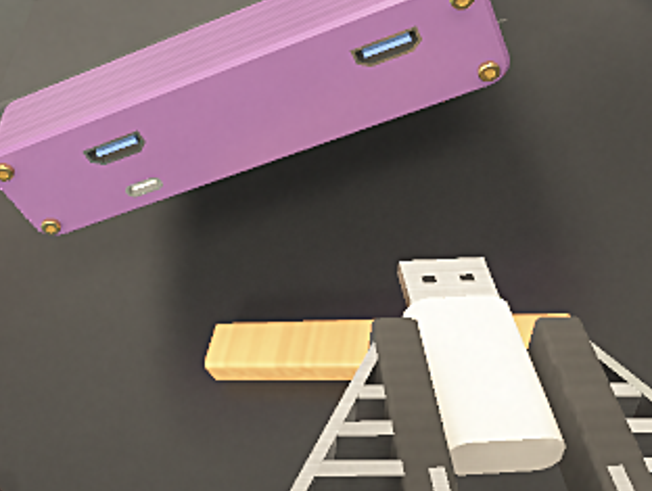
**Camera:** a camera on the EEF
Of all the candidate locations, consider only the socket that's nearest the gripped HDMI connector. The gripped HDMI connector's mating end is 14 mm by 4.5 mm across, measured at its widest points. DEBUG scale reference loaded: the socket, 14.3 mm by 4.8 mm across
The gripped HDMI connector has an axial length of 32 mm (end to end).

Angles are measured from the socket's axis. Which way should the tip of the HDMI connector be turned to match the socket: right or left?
Right

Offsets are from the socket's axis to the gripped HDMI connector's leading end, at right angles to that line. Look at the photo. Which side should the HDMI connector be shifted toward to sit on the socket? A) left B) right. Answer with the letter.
B

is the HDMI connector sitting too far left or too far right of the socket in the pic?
too far left

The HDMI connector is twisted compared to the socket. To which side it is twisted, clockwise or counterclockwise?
Clockwise

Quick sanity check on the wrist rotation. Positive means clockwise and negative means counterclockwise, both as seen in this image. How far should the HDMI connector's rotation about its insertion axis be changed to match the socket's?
-26°
